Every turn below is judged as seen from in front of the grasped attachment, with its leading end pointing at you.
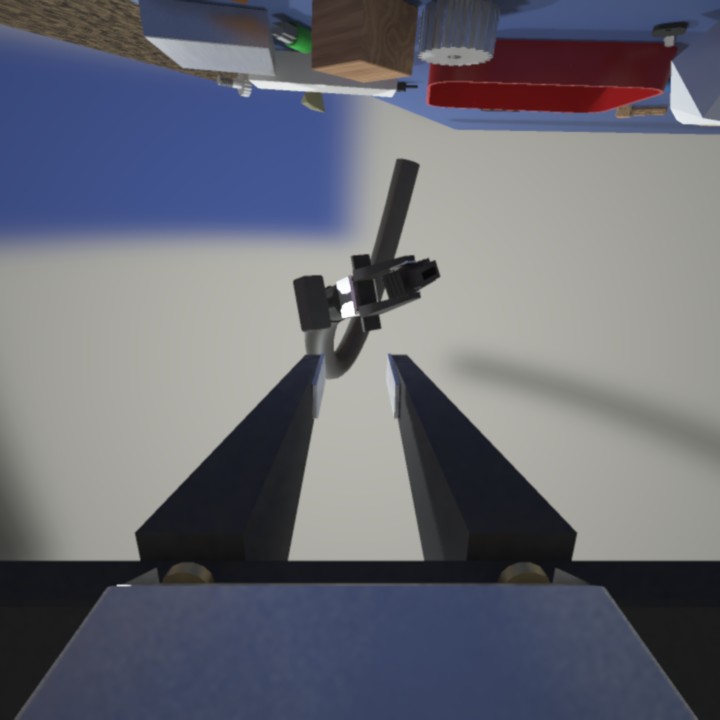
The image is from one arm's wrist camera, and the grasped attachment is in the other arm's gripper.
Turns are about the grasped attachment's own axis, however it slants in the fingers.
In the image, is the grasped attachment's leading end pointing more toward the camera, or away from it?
Toward
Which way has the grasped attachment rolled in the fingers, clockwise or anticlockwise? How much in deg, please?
Anticlockwise, 15 degrees
